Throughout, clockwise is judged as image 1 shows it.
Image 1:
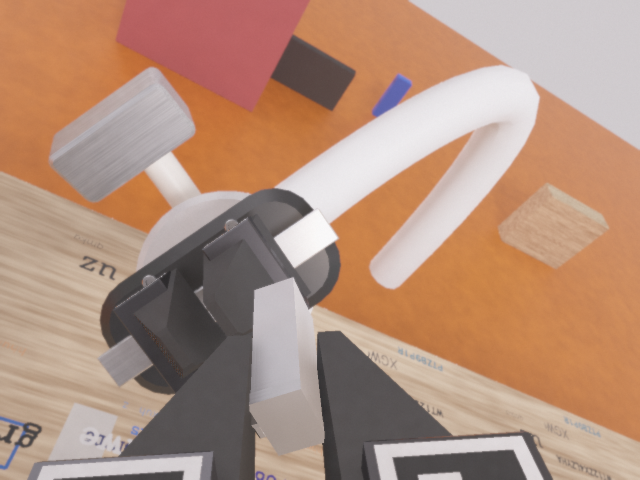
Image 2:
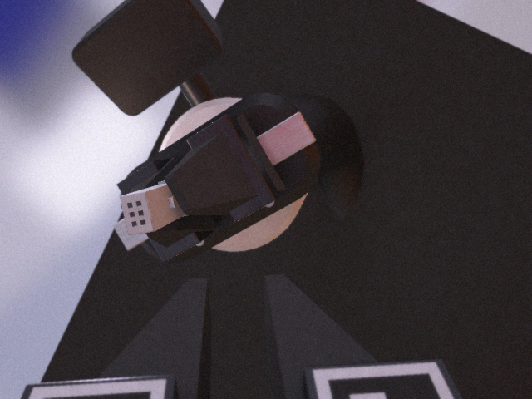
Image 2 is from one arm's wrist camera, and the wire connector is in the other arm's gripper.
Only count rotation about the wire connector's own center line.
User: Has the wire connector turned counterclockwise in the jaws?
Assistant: yes
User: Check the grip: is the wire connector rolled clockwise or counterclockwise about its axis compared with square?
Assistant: counterclockwise
